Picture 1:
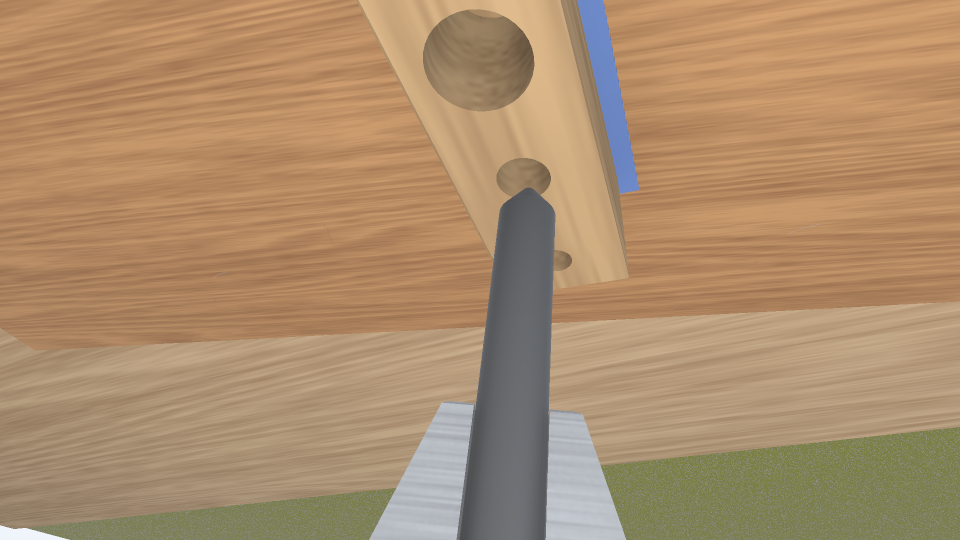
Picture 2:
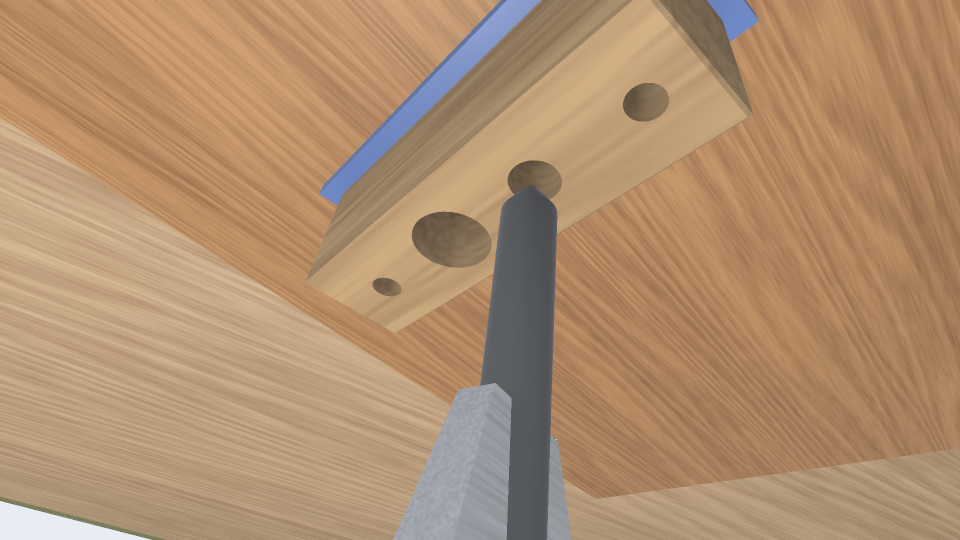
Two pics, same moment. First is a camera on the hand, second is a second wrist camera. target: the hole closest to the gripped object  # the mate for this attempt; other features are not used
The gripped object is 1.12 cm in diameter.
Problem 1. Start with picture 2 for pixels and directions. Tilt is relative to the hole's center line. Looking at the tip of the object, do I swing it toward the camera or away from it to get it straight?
Away

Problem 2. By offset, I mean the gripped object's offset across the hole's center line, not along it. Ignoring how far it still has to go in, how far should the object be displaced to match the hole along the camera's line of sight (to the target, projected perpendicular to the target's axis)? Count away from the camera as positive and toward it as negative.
+1.1 mm

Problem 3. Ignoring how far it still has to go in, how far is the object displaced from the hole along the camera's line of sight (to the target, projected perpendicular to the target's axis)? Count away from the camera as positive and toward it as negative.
-1.1 mm

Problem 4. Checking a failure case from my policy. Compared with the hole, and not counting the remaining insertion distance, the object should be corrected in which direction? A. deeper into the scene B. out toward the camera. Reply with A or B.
A

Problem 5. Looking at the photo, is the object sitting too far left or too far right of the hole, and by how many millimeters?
Too far left, 0.6 mm

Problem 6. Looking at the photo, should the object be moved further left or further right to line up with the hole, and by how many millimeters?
Further right, 0.6 mm
